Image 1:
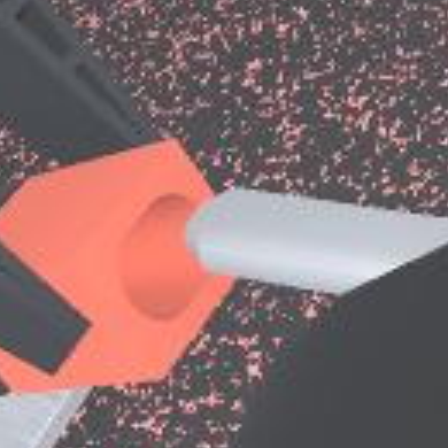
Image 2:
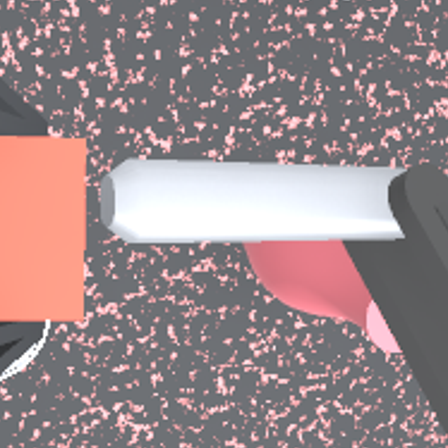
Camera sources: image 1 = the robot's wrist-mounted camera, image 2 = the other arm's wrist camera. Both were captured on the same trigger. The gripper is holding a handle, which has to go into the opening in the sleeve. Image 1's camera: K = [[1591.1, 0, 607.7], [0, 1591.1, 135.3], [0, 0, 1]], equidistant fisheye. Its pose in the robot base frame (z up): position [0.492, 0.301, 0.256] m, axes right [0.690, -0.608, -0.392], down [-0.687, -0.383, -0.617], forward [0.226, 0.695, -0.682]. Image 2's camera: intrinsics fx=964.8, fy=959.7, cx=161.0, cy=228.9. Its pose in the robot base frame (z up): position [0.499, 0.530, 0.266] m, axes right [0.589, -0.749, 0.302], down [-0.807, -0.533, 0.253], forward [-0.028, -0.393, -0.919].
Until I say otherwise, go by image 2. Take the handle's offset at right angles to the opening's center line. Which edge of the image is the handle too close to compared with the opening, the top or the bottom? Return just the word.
top

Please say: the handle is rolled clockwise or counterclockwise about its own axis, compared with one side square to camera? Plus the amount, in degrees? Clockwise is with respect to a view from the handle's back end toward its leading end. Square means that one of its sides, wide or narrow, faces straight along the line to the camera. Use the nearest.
2° clockwise

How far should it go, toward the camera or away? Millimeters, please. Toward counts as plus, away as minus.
-1.1 mm

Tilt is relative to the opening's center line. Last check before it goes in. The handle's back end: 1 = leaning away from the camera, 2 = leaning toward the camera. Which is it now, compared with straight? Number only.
1

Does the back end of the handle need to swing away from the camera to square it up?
No

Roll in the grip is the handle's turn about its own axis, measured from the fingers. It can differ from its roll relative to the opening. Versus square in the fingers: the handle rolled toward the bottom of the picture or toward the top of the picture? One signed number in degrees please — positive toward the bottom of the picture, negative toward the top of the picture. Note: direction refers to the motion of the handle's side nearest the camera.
+20
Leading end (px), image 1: (200, 225)
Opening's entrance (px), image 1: (168, 256)
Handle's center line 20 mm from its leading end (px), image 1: (324, 245)
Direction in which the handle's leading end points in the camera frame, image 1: [-0.94, -0.11, 0.33]
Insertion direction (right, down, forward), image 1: [-0.82, 0.17, 0.54]
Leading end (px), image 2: (107, 200)
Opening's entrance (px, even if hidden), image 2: (78, 229)
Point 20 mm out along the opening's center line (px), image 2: (204, 231)
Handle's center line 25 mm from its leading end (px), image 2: (238, 201)
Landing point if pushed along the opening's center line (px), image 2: (79, 200)
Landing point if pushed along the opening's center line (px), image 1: (180, 229)
